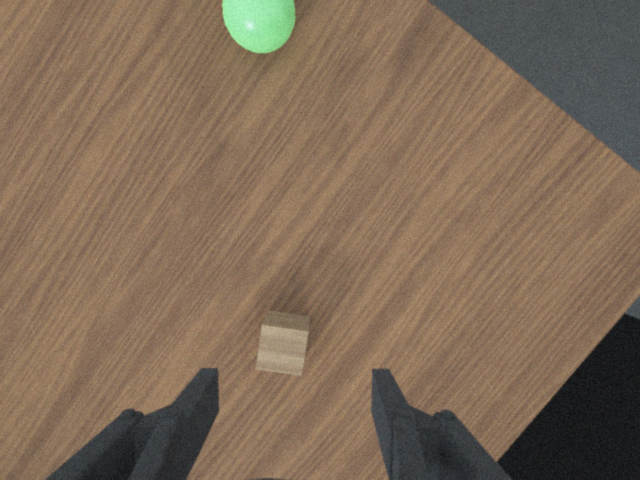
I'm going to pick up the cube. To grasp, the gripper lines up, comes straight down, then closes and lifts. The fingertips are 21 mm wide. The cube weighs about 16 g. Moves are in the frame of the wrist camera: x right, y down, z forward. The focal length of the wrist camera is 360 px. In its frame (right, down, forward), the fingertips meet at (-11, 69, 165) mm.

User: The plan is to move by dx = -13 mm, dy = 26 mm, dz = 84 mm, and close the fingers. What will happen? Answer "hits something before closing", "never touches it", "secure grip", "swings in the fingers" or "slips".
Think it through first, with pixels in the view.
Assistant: Open fingertips: (234, 377) and (335, 377)
Their height above the table: 16 mm
Way in: clear.
The fingers overlap it by 14 mm from their tips.
They meet a corner or a slope.
That's too steep for friction to hold.
Answer: slips
